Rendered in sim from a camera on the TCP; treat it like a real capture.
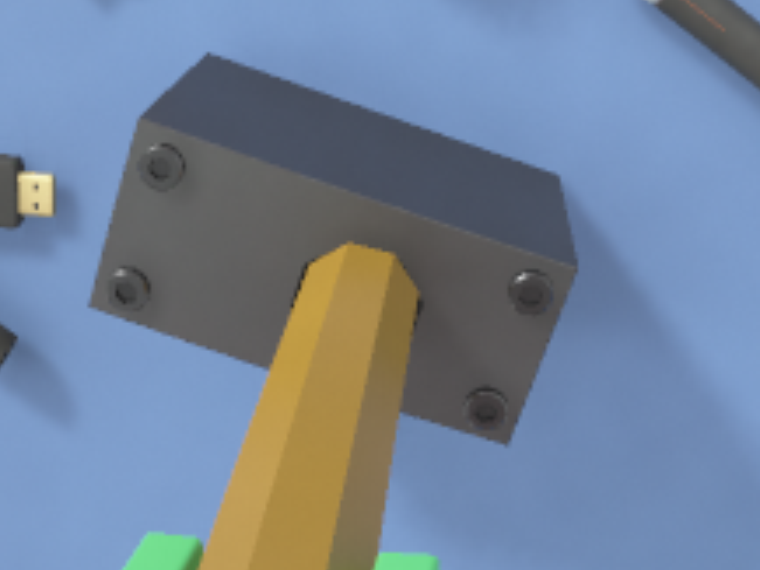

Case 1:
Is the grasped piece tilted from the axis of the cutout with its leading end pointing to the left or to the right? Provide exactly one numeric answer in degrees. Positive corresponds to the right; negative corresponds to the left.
1
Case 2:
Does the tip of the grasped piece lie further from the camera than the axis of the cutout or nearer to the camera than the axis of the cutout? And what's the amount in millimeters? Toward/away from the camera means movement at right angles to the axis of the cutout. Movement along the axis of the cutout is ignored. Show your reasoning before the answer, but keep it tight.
Leading end at (359, 298), cutout at (356, 306)
Gap along the axis ≈ 1.1 mm
Pushed straight in, it lands at (360, 295)
Its miss has a component of 11.8 px nearer to the camera
Scale that way ≈ 6.28 px/mm
Offset = 11.8 / 6.28 = 1.9 mm
=> Nearer, 1.9 mm
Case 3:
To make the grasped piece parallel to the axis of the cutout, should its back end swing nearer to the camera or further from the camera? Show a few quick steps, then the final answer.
If it were straight, the grasped piece would be seen about 22° from end-on
It's seen about 24° from end-on
Its back end leans 24 - 22 = 2° further from the camera, so its leading end points nearer to the camera
=> Nearer
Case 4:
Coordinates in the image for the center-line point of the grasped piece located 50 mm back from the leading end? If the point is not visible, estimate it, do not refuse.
(313, 475)
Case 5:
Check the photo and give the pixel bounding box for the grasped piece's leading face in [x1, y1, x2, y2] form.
[302, 244, 417, 350]
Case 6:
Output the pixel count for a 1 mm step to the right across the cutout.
6.8
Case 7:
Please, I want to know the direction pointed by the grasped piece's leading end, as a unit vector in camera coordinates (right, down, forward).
[-0.10, -0.28, 0.95]
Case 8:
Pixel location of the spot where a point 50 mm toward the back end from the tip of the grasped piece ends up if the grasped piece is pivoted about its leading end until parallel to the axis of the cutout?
(322, 464)
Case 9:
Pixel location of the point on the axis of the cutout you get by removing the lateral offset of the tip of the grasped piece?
(355, 309)
